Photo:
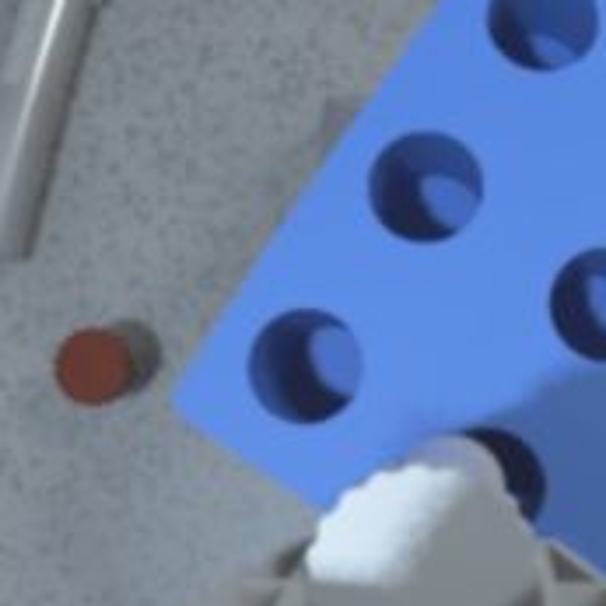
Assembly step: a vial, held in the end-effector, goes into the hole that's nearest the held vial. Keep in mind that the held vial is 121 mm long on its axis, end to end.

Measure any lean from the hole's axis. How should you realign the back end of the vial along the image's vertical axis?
Tilt it up
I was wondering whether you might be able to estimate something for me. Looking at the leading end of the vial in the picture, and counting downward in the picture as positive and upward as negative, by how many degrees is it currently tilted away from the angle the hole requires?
-4°
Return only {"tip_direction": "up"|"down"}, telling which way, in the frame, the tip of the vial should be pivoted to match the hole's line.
{"tip_direction": "down"}
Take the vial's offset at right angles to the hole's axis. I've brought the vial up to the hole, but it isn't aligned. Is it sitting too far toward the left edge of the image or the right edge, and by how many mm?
The left edge, 10 mm
